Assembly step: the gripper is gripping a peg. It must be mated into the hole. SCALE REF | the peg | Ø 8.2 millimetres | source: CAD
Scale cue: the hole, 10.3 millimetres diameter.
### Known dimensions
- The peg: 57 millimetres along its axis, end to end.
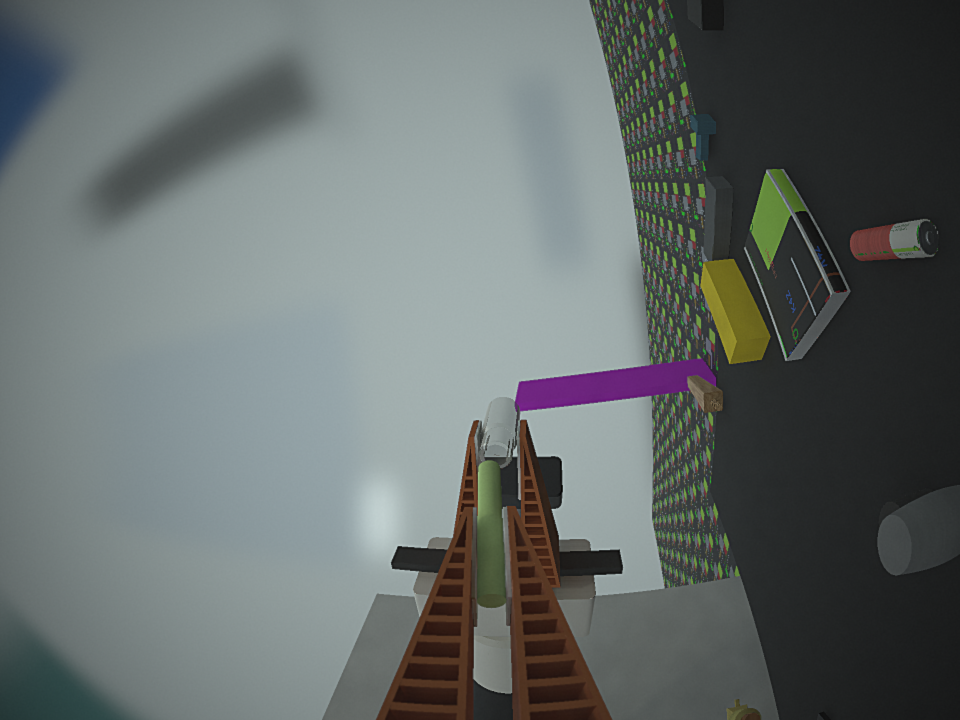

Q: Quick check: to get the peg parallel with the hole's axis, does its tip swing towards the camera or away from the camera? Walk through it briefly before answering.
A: Tip at [489, 468]
50 mm back along its center line: [491, 581]
If it were straight, that would be at [470, 562]
The difference has a component of 17.5 px away from the camera
At about 2.38 px/mm, that's 17.5 / 2.38 = 7.4 mm
Its rear end leans asin(7.4 / 50) = 9° that way, so its tip points towards the camera
Answer: Away

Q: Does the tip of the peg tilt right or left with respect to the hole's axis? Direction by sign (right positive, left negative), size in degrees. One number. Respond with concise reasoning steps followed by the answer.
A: Tip at [489, 468]
50 mm back along its center line: [491, 581]
If it were straight, that would be at [470, 562]
The difference has a component of 25.0 px right
At about 3.57 px/mm, that's 25.0 / 3.57 = 7.0 mm
Its rear end leans asin(7.0 / 50) = 8° that way, so its tip points left
Answer: -8

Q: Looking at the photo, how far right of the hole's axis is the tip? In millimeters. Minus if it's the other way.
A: -1.5

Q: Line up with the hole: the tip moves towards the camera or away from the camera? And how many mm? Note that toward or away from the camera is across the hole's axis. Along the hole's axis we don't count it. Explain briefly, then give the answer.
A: Tip at [489, 468], hole at [495, 455]
Gap along the axis ≈ 19.0 mm
Pushed straight in, it lands at [494, 444]
Its miss has a component of 10.8 px towards the camera
Scale that way ≈ 2.09 px/mm
Offset = 10.8 / 2.09 = 5.2 mm
Answer: Away, 5.2 mm

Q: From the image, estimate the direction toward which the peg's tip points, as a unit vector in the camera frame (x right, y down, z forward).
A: [0.00, -0.46, 0.89]
